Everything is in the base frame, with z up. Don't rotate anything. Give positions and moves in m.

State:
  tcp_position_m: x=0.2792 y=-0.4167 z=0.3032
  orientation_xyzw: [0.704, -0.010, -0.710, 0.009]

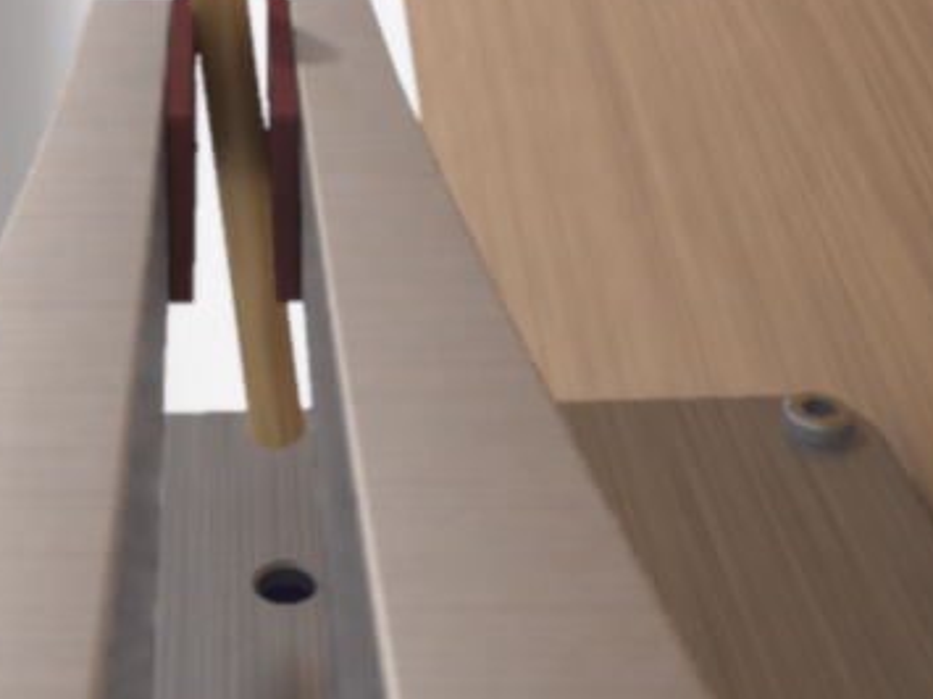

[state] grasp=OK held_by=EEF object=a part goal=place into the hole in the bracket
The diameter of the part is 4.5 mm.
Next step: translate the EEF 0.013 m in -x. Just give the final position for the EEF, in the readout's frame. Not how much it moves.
x=0.2662 y=-0.4167 z=0.3032
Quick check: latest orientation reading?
[0.704, -0.010, -0.710, 0.009]
